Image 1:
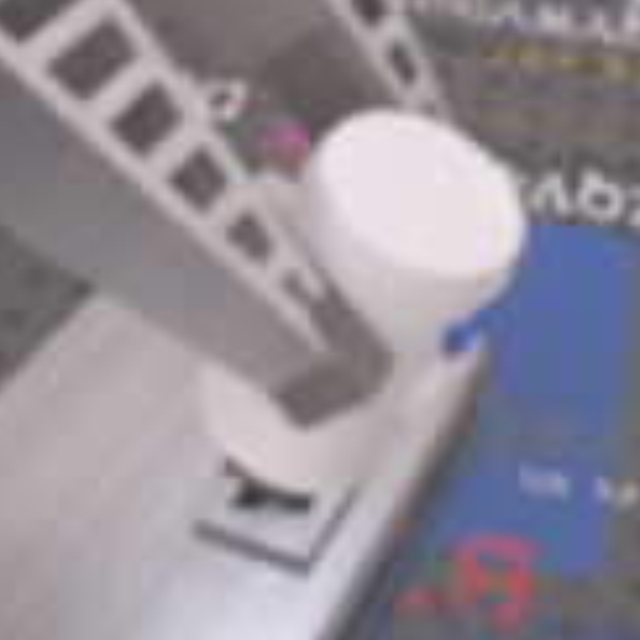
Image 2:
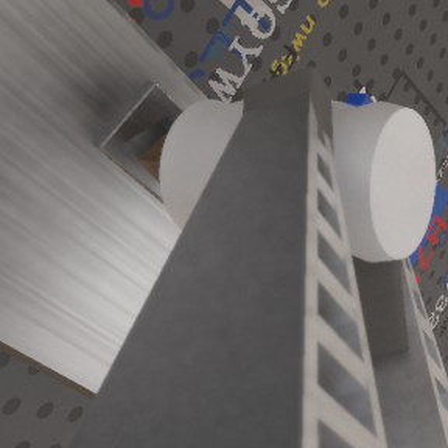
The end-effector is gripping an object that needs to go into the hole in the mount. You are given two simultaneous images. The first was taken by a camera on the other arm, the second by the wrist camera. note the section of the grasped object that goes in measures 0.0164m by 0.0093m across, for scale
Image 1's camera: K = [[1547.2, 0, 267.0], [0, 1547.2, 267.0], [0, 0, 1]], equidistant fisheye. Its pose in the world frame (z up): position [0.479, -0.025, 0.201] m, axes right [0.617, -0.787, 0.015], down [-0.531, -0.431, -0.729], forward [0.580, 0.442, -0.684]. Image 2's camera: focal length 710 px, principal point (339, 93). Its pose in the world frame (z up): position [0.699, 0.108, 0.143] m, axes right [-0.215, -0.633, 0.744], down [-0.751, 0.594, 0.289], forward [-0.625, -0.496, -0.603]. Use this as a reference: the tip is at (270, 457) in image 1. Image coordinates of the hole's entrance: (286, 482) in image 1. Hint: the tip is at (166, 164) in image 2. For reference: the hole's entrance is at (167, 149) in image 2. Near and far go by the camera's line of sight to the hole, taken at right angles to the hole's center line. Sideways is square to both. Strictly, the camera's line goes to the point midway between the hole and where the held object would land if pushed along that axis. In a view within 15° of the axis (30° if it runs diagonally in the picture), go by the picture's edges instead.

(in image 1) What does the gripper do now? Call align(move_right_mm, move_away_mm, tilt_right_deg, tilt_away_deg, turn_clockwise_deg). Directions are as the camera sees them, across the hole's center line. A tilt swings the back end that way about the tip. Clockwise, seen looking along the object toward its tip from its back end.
align(2.9, -1.0, -15, 12, -1)
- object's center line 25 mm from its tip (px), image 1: (328, 356)
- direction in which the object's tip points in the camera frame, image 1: [-0.32, 0.64, 0.70]
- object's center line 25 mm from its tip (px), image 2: (256, 171)
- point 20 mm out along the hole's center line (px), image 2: (214, 172)
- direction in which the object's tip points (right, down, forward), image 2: [-0.86, 0.00, 0.52]
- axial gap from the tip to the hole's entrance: 4 mm
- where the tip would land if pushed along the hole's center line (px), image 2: (158, 160)
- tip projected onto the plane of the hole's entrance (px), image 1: (267, 476)
